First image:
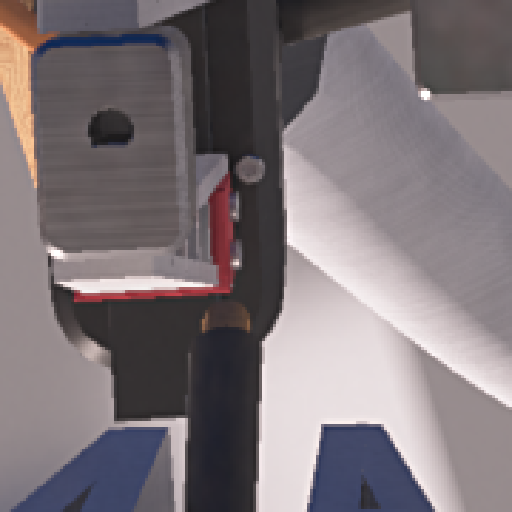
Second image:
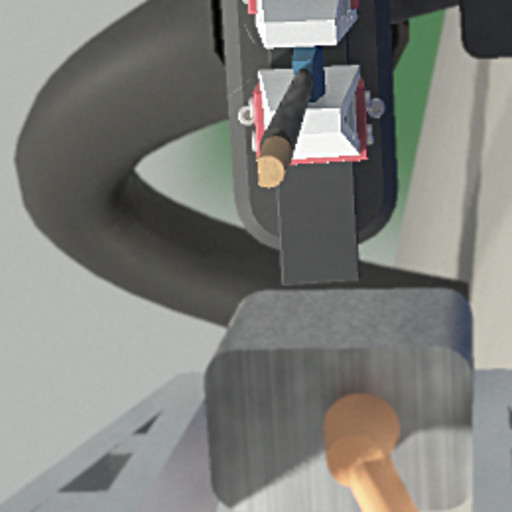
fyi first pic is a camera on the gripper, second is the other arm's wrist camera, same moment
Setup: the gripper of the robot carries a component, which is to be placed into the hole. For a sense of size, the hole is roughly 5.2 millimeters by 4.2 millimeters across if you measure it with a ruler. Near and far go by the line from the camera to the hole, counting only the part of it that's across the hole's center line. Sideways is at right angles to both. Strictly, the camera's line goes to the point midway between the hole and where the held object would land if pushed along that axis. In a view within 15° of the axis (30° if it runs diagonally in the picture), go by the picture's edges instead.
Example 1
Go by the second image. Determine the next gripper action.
Tilt the component's tail end 4° right, pivoting on its tip. Move the component 20.8 mm right and 6.5 mm away from the camera. Then slide it straight in.
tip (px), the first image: [226, 320]
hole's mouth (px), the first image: [109, 130]
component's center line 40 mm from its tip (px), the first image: [221, 479]
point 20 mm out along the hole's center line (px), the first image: [86, 156]
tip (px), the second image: [267, 171]
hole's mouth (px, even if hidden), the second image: [375, 357]
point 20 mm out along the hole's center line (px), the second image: [389, 289]
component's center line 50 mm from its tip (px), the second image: [302, 84]
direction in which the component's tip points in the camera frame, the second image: [0.04, 0.23, -0.97]
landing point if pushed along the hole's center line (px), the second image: [222, 240]
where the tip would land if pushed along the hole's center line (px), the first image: [237, 262]
